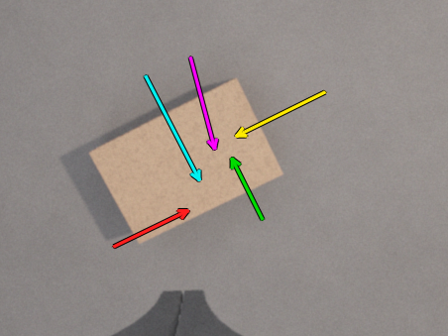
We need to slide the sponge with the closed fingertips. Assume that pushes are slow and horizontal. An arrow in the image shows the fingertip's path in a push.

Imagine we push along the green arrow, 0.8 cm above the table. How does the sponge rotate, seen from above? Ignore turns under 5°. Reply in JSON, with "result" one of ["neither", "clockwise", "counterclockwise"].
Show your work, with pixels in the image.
The push goes from [262, 218] to [232, 158].
In the image, it goes mostly up.
The center of mass is at [187, 159].
The push's line passes right of the center of mass.
Pushing up, right of the center of mass, turns it counterclockwise.
Answer: {"result": "counterclockwise"}
